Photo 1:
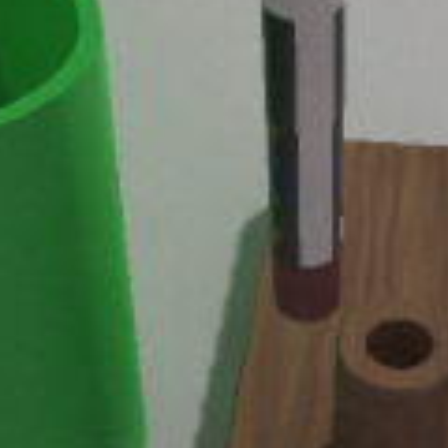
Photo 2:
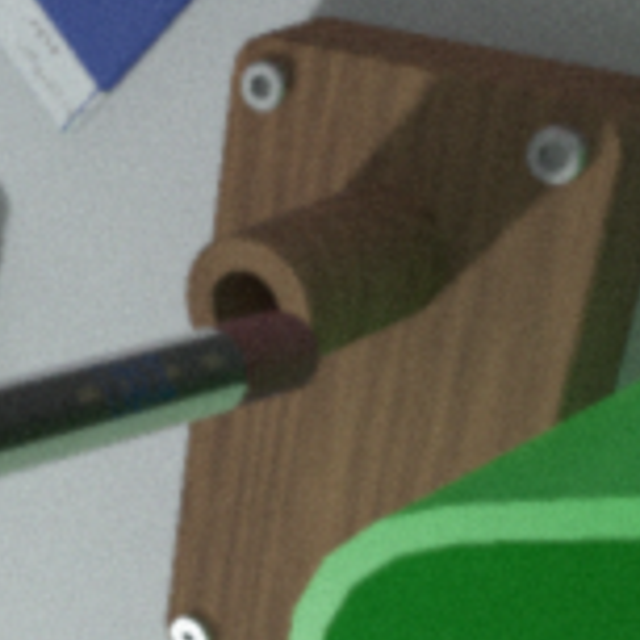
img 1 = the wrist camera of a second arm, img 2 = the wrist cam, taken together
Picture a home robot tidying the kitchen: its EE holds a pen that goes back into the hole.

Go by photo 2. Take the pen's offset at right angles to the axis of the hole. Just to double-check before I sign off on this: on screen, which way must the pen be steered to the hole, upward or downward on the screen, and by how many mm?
Upward, 5 mm
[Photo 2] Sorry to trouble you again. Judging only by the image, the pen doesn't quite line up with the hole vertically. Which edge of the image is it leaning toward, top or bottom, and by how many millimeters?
Bottom, 5 mm
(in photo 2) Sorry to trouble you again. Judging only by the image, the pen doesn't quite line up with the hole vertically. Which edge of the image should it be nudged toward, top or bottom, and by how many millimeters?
Top, 5 mm
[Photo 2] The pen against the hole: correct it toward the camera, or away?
away
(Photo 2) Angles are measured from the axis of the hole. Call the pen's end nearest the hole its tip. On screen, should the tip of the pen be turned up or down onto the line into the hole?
up
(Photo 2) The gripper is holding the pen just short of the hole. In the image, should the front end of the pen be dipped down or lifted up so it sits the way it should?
up
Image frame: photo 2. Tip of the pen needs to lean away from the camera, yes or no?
No
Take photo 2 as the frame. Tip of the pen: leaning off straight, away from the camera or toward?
Away
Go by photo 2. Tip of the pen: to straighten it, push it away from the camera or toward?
Toward
